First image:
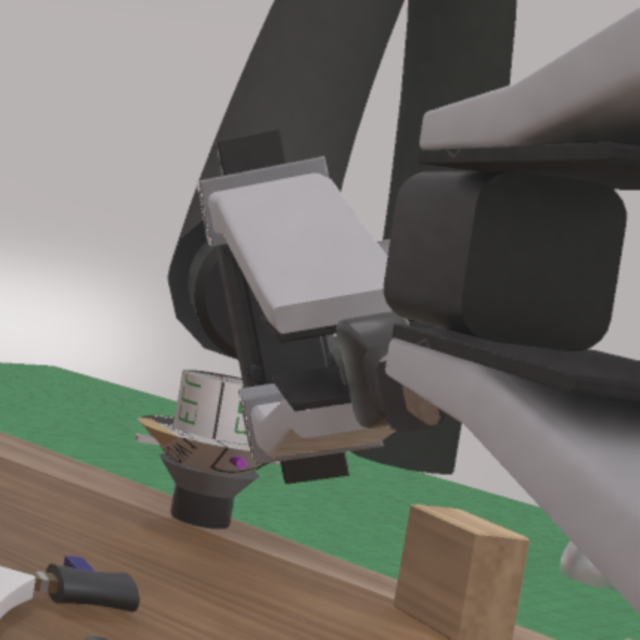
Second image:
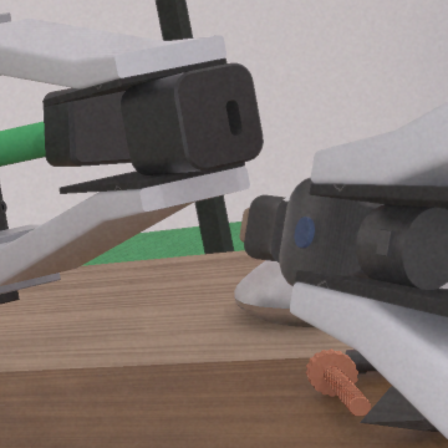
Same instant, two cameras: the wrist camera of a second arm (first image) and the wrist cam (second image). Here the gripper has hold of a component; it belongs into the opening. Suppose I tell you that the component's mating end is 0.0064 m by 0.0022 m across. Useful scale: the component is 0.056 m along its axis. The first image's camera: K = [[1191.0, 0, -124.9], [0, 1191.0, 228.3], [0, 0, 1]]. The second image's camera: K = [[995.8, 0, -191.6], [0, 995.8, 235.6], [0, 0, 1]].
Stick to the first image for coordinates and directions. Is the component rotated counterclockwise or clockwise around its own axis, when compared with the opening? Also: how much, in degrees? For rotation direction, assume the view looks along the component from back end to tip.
Clockwise, 19°
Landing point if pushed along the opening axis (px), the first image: (448, 410)
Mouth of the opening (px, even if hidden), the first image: (431, 253)
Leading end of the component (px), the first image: (427, 401)
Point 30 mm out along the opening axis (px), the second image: (352, 97)

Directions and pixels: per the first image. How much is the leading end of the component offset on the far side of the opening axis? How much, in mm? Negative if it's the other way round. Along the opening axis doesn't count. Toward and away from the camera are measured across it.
+8

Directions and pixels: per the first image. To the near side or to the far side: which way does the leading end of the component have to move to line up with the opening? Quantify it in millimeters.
Near side, 8 mm

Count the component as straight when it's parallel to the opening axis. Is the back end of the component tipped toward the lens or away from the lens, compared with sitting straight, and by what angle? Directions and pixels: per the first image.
Away from the lens, 13°

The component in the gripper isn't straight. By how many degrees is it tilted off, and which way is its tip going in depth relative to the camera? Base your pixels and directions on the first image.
13°, tip toward the camera
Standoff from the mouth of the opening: 6 mm
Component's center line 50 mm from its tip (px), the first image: (361, 356)
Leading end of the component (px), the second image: (247, 225)
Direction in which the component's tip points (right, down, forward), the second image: [0.03, -0.06, 1.00]
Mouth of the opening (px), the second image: (234, 117)
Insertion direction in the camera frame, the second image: [-0.20, -0.01, 0.98]
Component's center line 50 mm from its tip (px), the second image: (403, 245)
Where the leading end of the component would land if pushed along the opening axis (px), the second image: (228, 225)
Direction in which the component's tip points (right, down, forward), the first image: [-0.22, 0.01, -0.97]

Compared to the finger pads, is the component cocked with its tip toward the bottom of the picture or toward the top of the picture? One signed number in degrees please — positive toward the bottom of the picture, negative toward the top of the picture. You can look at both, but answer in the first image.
0

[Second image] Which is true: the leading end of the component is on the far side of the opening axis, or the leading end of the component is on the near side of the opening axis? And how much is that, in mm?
Near side, 3 mm

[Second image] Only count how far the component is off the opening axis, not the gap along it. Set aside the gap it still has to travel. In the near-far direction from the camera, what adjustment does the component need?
Move it farther from the camera.

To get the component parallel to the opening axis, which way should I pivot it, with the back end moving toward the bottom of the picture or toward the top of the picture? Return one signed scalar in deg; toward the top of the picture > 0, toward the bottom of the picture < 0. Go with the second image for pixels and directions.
+2
